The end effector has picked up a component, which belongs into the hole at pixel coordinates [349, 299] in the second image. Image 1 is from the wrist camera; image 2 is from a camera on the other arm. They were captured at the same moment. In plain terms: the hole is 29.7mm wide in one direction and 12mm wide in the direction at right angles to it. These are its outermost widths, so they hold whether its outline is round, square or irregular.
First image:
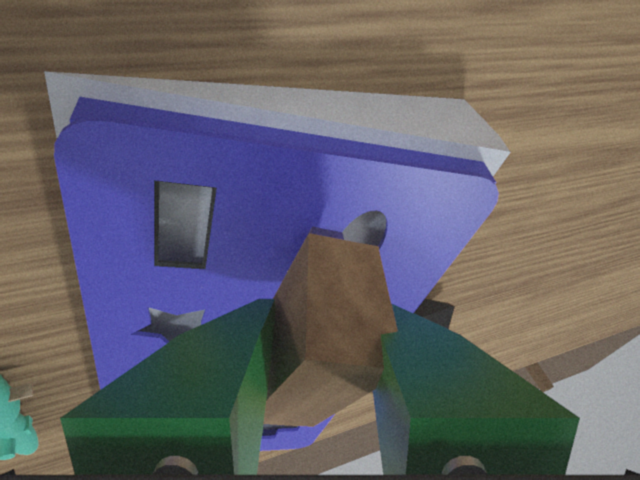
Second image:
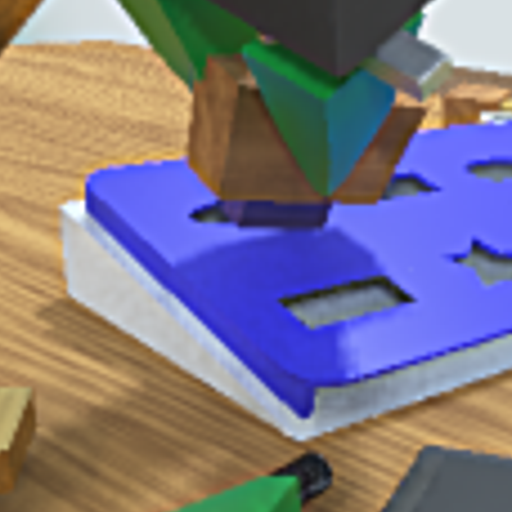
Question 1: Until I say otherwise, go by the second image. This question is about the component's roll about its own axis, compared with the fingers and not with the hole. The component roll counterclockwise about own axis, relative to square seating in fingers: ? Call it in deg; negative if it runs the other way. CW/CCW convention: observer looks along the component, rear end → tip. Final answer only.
-19
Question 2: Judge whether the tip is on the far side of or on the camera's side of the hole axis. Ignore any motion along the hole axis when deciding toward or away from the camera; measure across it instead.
far side
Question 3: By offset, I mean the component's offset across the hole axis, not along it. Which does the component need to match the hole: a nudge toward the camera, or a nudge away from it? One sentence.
It needs a nudge toward the camera.
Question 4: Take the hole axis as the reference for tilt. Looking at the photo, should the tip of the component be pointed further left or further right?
It should be pointed further right.
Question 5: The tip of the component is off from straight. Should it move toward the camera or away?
away
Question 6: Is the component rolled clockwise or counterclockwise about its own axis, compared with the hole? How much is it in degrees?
2° clockwise
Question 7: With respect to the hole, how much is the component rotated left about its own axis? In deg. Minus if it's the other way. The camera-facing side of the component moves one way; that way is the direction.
2
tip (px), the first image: [312, 253]
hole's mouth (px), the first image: [182, 230]
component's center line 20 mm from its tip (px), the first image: [311, 321]
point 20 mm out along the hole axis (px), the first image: [176, 294]
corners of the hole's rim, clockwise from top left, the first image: [158, 183], [212, 190], [202, 267], [157, 264]
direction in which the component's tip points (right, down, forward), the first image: [0.00, -0.83, 0.56]
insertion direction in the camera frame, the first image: [-0.13, -0.75, 0.65]
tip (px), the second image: [273, 221]
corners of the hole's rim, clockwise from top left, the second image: [281, 300], [382, 276], [412, 299], [311, 326]
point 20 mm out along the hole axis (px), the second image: [361, 225]
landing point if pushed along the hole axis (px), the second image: [272, 234]
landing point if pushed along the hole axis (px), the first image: [310, 242]
